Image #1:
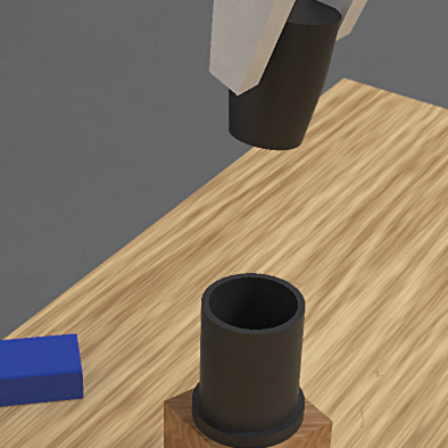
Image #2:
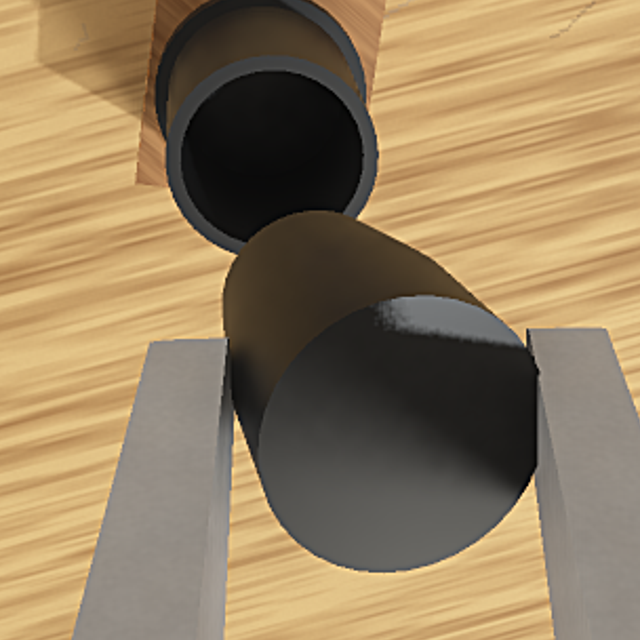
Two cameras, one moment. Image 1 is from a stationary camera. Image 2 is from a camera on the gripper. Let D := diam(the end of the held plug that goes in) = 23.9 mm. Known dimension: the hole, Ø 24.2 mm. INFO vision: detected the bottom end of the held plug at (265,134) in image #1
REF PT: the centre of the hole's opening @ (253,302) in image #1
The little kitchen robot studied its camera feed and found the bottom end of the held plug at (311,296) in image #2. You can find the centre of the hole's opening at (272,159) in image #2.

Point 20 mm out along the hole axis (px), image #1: (256,240)
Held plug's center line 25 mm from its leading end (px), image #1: (283,38)
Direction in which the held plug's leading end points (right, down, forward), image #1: [-0.19, 0.87, 0.46]
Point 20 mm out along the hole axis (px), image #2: (281,206)
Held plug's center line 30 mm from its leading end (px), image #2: (396,423)
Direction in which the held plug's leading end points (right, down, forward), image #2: [-0.28, -0.28, 0.92]
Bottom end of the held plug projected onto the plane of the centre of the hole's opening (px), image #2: (283,158)
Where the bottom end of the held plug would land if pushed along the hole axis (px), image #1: (256,300)
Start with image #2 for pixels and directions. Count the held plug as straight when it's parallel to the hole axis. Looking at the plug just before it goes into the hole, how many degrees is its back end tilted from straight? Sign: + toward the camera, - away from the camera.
-2°
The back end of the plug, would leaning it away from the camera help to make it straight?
No
